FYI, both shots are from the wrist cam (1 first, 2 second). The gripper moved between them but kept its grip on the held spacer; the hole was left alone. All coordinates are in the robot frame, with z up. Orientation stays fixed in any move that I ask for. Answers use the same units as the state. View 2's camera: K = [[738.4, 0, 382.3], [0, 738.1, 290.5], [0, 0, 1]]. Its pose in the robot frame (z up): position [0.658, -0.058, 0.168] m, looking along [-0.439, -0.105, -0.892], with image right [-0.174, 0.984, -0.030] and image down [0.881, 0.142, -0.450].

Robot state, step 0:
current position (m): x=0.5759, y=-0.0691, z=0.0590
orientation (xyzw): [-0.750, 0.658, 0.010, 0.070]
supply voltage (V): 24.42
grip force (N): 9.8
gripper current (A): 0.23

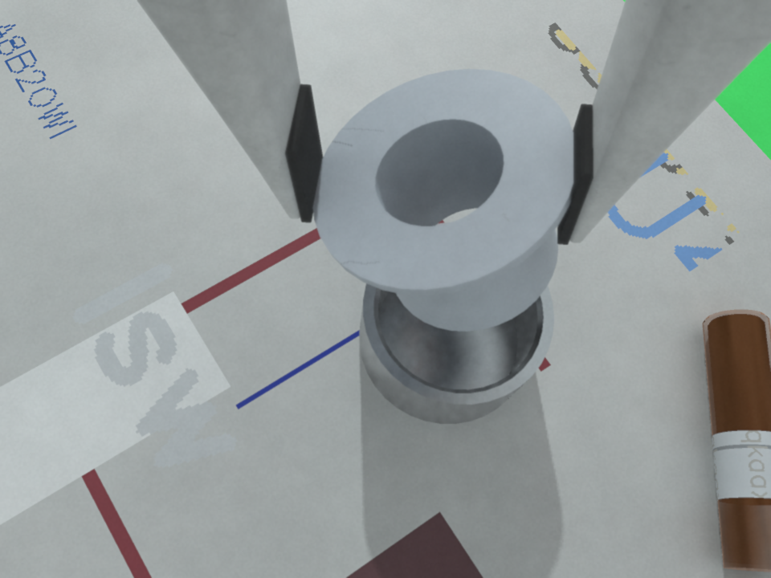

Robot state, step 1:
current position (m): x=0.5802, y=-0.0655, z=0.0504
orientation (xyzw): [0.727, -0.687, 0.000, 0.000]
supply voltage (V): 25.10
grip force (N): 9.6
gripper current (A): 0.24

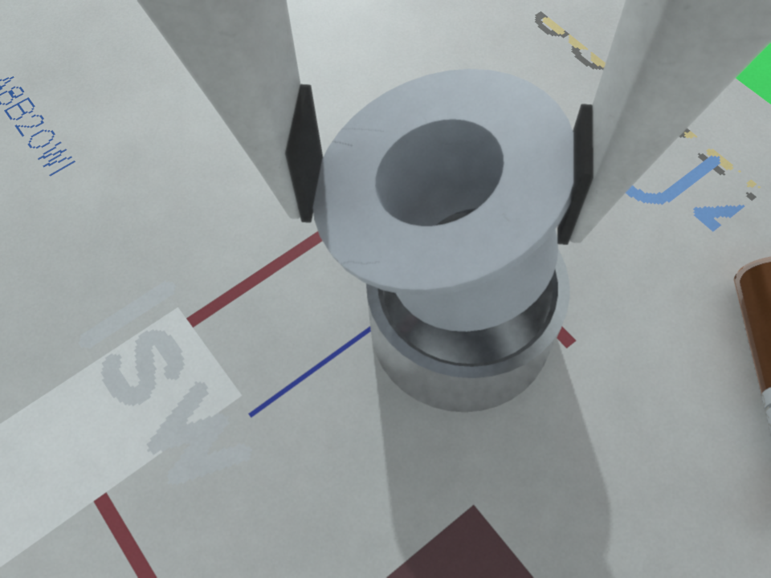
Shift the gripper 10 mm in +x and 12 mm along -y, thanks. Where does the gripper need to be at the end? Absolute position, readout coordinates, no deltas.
x=0.5902, y=-0.0775, z=0.0504
